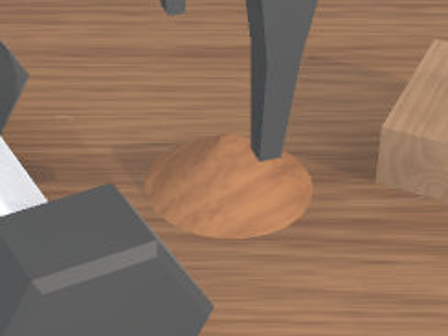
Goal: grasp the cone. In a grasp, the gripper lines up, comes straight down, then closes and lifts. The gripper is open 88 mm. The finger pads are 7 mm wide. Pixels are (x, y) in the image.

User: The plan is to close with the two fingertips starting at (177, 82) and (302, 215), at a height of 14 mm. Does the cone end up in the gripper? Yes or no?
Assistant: No
